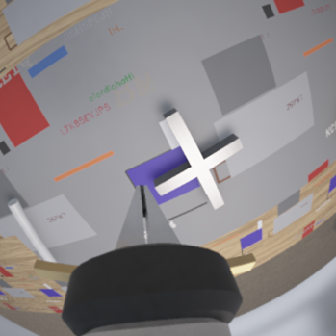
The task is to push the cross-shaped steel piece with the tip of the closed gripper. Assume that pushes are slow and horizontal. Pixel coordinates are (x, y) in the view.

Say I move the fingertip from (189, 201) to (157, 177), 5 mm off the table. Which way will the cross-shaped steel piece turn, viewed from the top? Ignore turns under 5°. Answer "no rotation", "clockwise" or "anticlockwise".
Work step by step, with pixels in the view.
In the view, it goes mostly left.
The center of mass is at (198, 164).
The push's line passes below the center of mass.
Pushing left, below the center of mass, turns it clockwise.
Answer: clockwise
